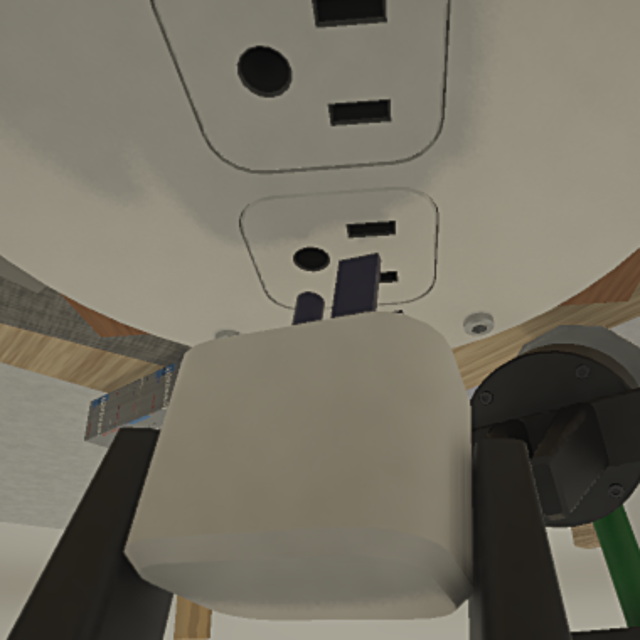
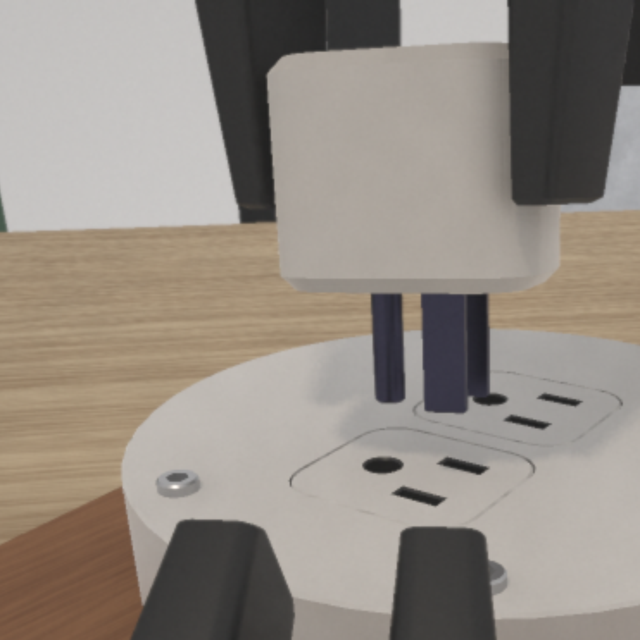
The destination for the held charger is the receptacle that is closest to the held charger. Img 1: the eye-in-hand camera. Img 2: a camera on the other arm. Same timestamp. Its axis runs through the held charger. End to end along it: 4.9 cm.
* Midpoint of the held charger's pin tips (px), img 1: (344, 293)
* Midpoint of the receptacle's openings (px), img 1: (344, 257)
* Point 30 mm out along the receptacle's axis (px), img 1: (349, 411)
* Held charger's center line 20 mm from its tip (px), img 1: (330, 395)
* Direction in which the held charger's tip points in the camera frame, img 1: [0.06, -0.86, 0.51]
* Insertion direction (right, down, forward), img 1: [-0.05, -0.92, 0.39]
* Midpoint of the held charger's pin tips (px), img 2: (426, 402)
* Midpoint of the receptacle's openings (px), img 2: (413, 473)
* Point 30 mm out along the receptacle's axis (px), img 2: (409, 282)
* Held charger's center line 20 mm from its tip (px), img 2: (422, 269)
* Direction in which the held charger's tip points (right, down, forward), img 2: [0.02, 0.95, 0.30]
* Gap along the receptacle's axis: 10 mm
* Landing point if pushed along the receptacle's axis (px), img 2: (427, 464)
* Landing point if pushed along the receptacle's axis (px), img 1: (342, 242)
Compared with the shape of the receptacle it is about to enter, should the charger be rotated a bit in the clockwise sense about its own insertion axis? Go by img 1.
Yes
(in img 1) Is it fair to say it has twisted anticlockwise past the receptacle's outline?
Yes
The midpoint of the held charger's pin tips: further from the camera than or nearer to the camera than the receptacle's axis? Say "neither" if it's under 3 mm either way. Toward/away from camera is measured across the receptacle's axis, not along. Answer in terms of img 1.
Nearer
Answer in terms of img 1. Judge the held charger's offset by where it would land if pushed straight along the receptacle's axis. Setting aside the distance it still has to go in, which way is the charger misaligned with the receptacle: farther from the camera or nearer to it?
Nearer
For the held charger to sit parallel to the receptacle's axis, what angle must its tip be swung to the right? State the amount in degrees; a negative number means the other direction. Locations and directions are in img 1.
-7
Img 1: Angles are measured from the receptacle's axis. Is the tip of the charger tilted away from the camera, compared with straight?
Yes
